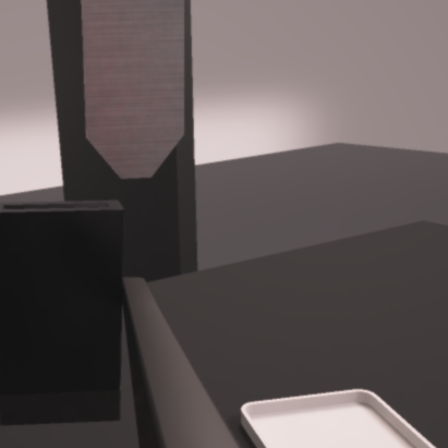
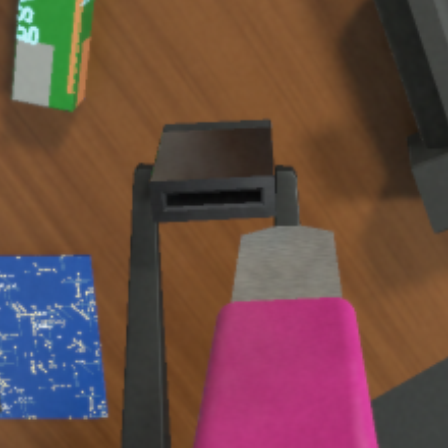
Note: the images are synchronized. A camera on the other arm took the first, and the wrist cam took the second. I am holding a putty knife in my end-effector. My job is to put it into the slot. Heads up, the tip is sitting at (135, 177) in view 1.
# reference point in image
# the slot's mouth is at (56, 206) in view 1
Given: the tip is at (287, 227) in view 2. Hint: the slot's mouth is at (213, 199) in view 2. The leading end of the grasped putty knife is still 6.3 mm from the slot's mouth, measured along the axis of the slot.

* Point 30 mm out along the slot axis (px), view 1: (53, 49)
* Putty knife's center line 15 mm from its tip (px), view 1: (134, 98)
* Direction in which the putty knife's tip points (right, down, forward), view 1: [0.04, 0.98, 0.20]
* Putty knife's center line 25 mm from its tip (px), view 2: (287, 259)
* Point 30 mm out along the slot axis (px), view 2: (208, 248)
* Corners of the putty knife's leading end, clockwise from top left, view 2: (273, 226), (301, 225), (301, 228), (273, 229)
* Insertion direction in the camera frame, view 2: [-0.06, -0.47, 0.88]
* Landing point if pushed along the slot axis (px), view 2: (286, 217)
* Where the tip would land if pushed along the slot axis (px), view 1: (135, 209)
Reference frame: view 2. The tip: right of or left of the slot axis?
Right
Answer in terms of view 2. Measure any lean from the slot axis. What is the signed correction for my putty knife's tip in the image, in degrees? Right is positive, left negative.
-2°
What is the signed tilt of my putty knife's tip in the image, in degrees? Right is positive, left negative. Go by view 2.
2°
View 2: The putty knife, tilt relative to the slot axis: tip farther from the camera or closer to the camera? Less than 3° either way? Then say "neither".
Farther
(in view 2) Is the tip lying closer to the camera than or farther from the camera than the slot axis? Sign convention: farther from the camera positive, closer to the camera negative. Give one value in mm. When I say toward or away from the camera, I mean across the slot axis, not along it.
+4
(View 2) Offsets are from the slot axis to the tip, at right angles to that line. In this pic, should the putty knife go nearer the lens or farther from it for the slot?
Nearer
